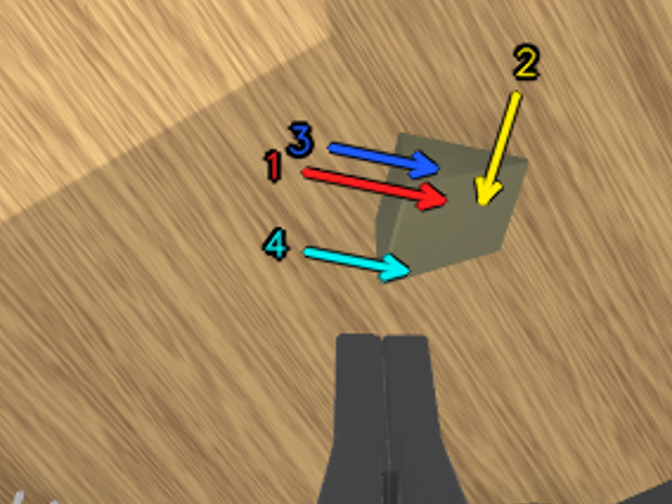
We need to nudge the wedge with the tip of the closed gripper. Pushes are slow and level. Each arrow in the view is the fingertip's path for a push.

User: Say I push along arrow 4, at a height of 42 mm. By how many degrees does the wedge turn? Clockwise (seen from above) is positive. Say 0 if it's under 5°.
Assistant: -24
